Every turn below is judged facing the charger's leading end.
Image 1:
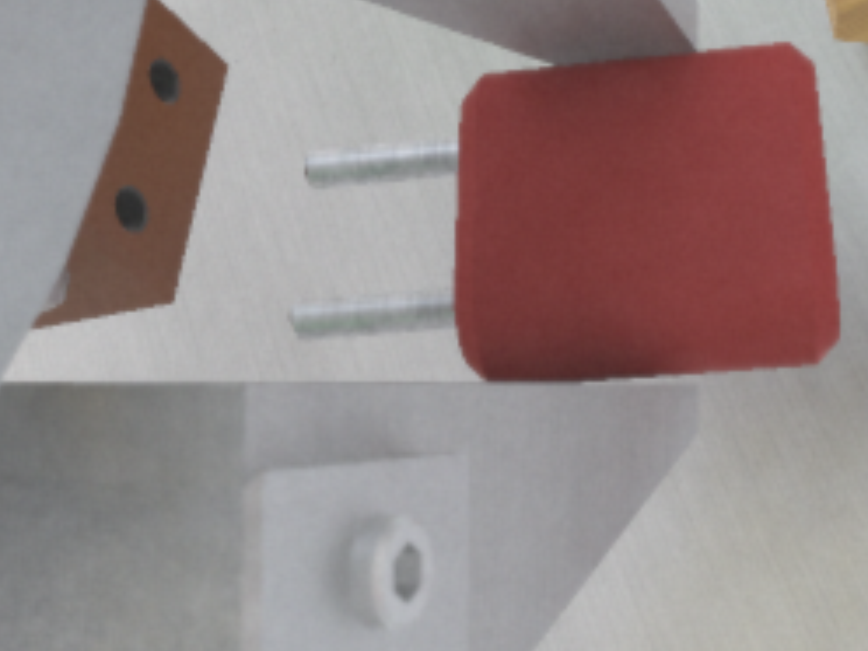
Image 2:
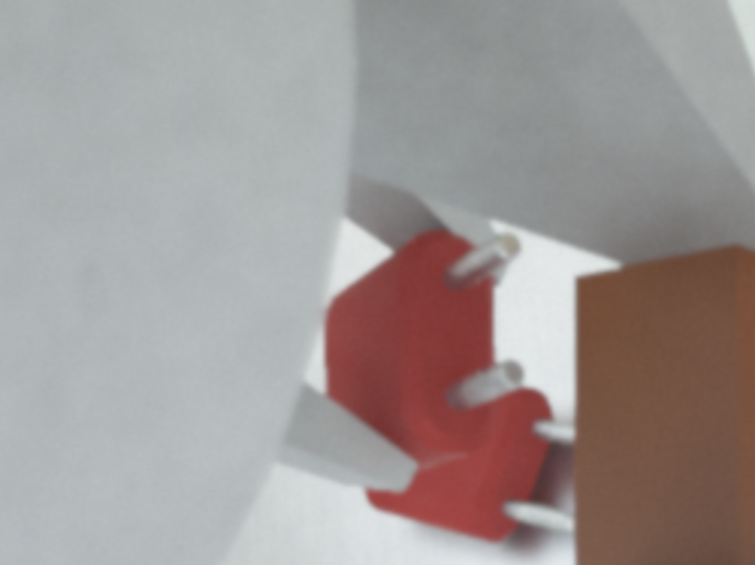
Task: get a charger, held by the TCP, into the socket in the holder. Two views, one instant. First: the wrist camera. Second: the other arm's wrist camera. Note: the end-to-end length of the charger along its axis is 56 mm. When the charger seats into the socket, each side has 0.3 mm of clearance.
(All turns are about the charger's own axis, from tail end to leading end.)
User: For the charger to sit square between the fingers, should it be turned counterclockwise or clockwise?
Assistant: Clockwise
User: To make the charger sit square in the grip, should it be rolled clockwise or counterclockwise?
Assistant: Clockwise
